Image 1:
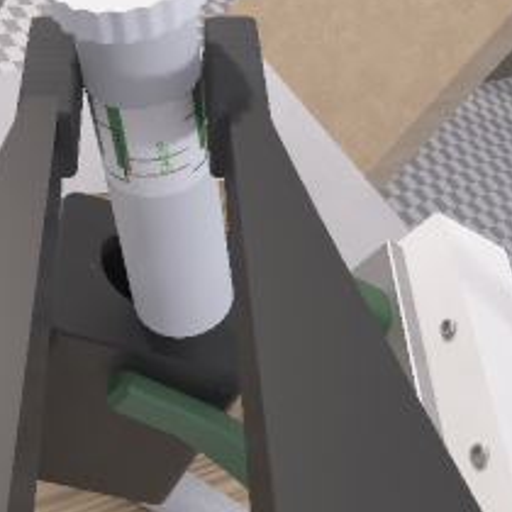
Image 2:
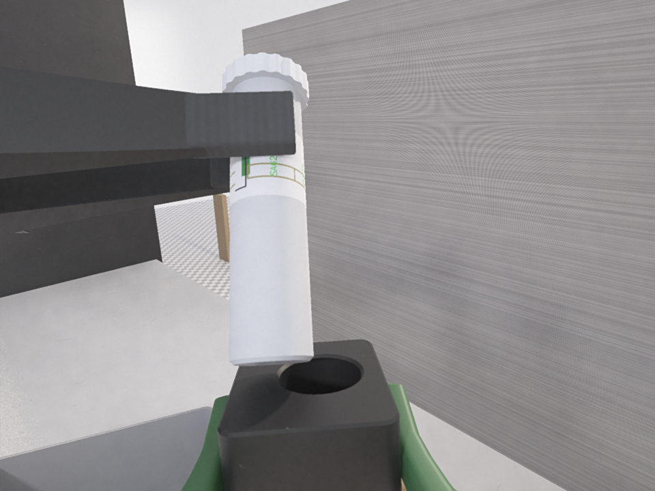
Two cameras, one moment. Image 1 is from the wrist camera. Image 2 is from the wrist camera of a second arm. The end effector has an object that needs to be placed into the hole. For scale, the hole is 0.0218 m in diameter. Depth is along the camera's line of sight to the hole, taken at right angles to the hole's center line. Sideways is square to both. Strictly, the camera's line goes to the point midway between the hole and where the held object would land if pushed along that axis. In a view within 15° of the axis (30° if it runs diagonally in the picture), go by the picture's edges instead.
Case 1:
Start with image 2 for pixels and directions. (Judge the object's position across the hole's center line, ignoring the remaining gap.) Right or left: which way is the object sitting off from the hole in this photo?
left
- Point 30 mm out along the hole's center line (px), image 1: (197, 175)
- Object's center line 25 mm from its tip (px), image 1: (168, 216)
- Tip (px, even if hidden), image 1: (183, 298)
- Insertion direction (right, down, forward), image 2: [0.06, 0.98, 0.17]
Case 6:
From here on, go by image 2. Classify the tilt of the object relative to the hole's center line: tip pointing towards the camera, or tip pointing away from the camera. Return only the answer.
Towards
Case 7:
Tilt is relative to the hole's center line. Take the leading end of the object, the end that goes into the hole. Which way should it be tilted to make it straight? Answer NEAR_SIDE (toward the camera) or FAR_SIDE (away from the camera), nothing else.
FAR_SIDE
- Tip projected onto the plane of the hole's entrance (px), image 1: (173, 315)
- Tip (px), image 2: (271, 363)
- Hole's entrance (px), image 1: (149, 265)
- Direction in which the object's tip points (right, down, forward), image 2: [0.06, 0.95, -0.30]
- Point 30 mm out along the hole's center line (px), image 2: (313, 262)
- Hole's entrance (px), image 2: (320, 372)
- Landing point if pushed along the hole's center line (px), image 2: (273, 386)
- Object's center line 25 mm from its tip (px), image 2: (269, 266)
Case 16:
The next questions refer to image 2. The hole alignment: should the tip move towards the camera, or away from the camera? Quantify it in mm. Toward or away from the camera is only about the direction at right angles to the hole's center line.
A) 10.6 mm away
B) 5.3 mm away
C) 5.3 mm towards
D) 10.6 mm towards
B
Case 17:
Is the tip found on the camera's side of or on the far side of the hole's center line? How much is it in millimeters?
5.3 mm to the camera's side
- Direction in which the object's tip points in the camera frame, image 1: [0.14, 0.81, 0.57]
